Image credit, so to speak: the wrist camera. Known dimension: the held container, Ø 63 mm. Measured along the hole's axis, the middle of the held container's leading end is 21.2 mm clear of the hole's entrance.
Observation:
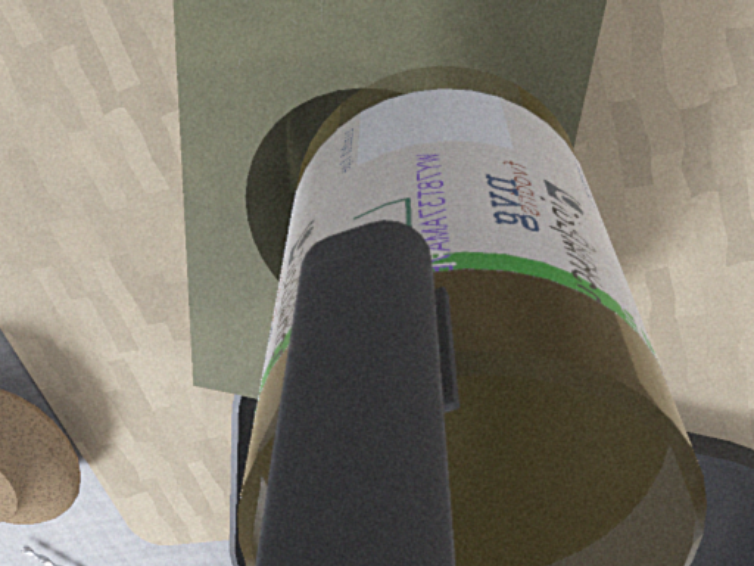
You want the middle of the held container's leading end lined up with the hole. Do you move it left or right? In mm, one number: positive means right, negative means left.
-12.2

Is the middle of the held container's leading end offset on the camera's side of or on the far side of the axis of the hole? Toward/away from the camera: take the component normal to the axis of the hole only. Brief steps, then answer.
Leading end at (438, 202), hole at (375, 221)
Gap along the axis ≈ 21.2 mm
Pushed straight in, it lands at (451, 163)
Its miss has a component of 82.1 px towards the camera
Scale that way ≈ 3.6 px/mm
Offset = 82.1 / 3.6 = 22.8 mm
Answer: camera's side

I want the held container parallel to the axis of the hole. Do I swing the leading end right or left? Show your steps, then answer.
Leading end at (438, 202)
50 mm back along its center line: (450, 330)
If it were straight, that would be at (395, 325)
The difference has a component of 52.4 px right
At about 5.56 px/mm, that's 52.4 / 5.56 = 9.4 mm
Its back end leans asin(9.4 / 50) = 11° that way, so its leading end points left
Answer: right

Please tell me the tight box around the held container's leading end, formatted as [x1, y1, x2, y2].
[306, 72, 569, 311]

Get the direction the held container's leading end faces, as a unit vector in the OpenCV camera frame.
[0.00, -0.59, 0.81]

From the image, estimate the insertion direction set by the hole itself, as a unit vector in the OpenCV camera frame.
[0.20, -0.57, 0.80]

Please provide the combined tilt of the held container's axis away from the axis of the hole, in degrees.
11°
